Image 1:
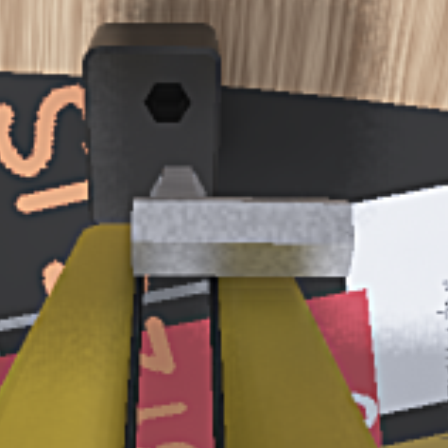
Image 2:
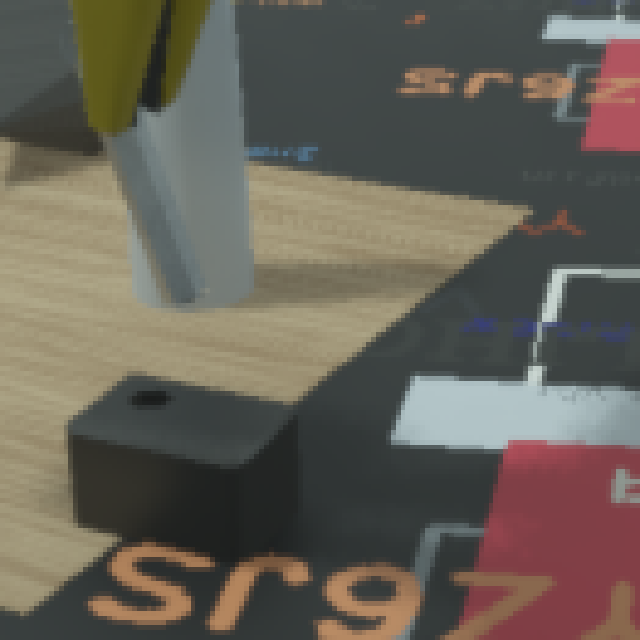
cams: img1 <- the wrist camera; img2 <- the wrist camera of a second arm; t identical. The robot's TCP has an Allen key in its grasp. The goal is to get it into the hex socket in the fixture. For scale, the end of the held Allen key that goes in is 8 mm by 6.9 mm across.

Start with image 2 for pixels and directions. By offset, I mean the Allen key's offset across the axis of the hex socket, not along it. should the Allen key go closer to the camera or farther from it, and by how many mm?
farther from the camera, 2 mm
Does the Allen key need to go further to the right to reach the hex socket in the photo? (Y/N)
N
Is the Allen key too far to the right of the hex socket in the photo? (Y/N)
Y
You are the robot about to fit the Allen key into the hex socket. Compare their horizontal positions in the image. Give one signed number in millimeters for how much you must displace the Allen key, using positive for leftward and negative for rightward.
+7 mm
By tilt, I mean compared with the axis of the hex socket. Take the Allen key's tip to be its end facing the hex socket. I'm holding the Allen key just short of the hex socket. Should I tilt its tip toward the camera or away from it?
Away from the camera.
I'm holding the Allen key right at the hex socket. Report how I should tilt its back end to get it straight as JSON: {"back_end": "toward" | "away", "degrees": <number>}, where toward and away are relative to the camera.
{"back_end": "toward", "degrees": 10.3}
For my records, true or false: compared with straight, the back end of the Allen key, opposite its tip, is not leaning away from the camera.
False
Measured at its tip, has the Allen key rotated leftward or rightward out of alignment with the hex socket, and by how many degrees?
Rightward, 16.5°
